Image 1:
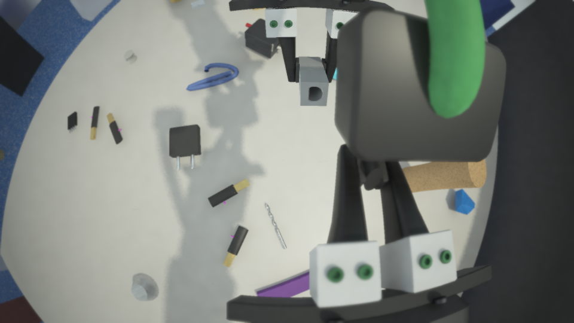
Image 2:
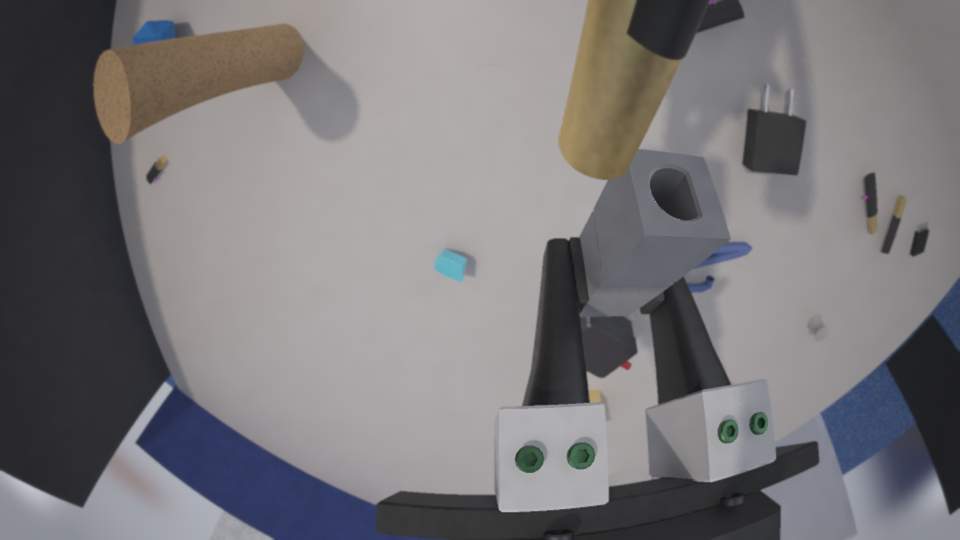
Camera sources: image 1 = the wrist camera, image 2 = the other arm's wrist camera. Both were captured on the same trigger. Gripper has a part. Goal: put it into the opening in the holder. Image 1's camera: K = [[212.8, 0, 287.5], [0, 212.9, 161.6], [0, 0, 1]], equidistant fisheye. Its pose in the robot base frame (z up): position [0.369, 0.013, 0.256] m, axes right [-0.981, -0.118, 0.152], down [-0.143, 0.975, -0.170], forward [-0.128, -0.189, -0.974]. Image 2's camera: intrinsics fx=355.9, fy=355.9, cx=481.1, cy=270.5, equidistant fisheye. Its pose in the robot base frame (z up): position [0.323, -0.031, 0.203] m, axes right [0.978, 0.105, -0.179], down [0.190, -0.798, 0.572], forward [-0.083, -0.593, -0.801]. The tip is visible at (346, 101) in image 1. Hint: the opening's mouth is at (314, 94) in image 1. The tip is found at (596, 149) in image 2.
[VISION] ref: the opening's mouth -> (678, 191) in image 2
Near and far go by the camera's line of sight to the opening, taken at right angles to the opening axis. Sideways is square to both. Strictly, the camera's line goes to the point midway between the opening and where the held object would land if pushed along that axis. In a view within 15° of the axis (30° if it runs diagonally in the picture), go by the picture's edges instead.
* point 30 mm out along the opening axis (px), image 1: (319, 126)
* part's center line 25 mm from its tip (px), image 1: (357, 131)
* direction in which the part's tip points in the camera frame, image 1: [0.01, -0.73, 0.68]
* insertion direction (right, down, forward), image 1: [0.02, -0.73, 0.68]
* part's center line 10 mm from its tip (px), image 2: (620, 82)
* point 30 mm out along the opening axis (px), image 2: (791, 27)
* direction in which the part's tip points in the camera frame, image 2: [0.02, 0.37, 0.93]
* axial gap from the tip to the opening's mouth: 9.1 mm
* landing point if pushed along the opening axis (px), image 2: (579, 193)
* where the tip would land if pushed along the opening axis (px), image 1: (342, 93)
